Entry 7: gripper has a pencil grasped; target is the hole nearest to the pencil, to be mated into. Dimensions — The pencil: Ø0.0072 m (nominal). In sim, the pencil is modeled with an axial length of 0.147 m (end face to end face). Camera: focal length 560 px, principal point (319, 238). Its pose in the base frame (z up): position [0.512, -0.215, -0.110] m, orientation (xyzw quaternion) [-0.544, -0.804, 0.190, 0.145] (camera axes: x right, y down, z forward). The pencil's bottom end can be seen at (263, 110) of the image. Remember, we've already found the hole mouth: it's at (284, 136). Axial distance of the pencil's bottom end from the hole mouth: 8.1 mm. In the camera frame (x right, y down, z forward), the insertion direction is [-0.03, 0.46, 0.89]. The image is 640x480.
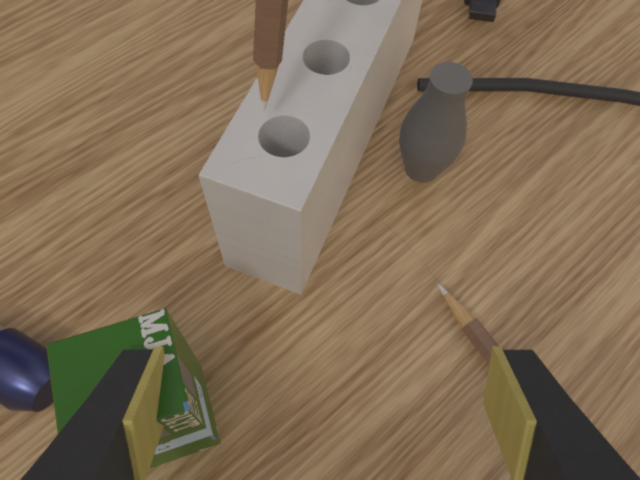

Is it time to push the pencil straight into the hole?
Not yet. Swing the pencil's rear end 7 degrees left and 4 degrees closer to the camera, pivoting on its lower end. Shift the pencil 5.1 mm right and 2.9 mm closer to the camera. Then slide it straight in.
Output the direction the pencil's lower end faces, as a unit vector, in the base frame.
[0.11, -0.08, -0.99]
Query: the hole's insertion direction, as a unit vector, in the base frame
[0.00, 0.00, -1.00]
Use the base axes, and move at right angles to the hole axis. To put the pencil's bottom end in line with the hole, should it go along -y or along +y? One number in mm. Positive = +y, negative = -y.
5.9
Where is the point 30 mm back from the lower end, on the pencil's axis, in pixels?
(270, 15)
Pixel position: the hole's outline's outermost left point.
(257, 137)
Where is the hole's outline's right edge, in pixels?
(310, 134)
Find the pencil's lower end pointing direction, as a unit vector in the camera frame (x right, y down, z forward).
[-0.14, 0.52, 0.84]
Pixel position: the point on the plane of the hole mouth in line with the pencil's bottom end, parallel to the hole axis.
(265, 129)
